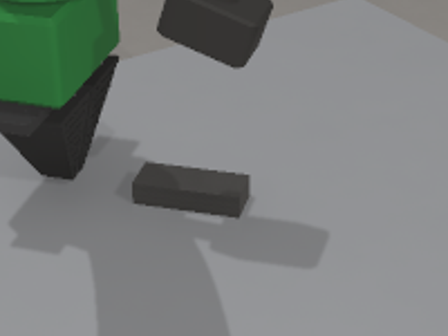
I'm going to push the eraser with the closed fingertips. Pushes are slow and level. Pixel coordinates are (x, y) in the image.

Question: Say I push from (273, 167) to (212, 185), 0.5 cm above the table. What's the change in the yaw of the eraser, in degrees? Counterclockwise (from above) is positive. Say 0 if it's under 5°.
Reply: -10
